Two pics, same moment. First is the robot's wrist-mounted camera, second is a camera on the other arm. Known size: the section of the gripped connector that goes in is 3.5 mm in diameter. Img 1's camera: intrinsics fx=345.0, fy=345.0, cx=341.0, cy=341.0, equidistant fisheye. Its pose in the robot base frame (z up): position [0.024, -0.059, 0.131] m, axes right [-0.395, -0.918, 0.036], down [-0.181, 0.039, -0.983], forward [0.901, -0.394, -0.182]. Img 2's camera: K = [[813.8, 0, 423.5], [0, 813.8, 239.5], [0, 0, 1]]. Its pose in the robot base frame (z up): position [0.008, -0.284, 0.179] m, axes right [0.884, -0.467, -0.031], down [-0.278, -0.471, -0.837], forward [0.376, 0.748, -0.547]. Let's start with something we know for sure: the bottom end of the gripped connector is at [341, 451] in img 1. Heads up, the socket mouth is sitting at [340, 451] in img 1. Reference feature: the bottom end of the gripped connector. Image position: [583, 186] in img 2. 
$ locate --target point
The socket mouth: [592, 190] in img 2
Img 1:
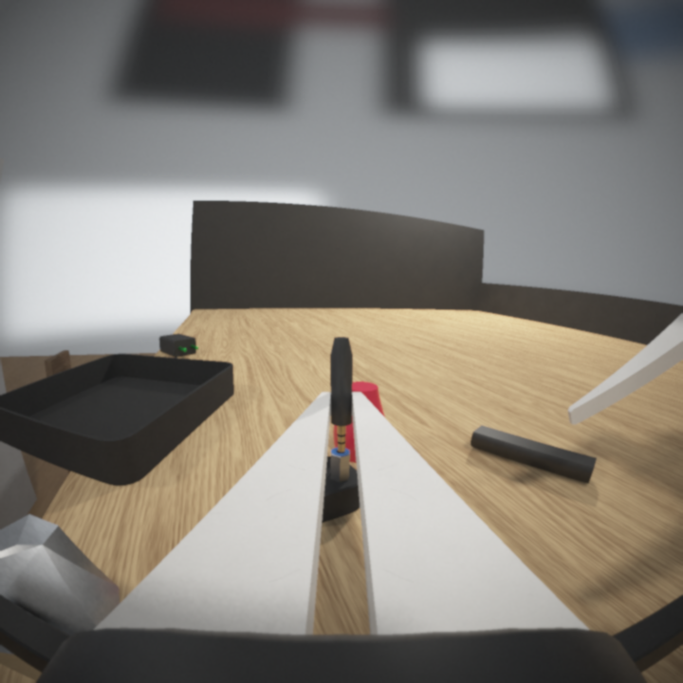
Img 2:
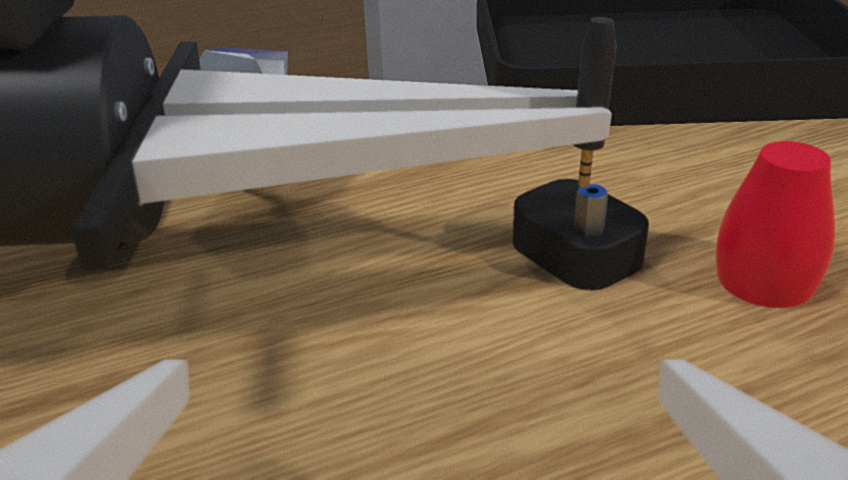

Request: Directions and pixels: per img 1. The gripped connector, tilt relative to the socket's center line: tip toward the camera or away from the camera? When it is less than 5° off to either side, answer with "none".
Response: none

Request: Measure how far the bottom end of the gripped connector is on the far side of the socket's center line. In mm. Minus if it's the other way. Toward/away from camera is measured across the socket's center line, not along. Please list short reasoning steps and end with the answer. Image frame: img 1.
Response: Img 1: tip at [341, 451], socket at [340, 451]
Img 2: tip at [583, 186], socket at [592, 190]
Let g be the gap along the axis, d the offset away from img 1's camera, and s the offset to the right in img 1
s ≈ 0.5 mm
In img 1 it looks 0.2 mm out along the axis: 0.88 g + 0.48 d = 0.2
In img 2 it looks -2.8 mm across the axis (right is positive): 0.96 d + 0.28 s = -2.8
Solving: g = 1.9 mm, d = -3.1 mm
Answer: -3.1
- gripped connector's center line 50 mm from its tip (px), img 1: [341, 338]
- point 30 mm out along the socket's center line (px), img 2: [601, 98]
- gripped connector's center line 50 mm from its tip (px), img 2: [601, 21]
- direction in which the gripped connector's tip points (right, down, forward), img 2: [0.00, 0.86, 0.51]
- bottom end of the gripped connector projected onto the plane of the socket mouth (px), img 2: [583, 192]
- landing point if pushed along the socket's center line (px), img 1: [341, 454]

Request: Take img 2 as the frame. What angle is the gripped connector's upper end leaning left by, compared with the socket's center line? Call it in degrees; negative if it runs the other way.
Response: -1
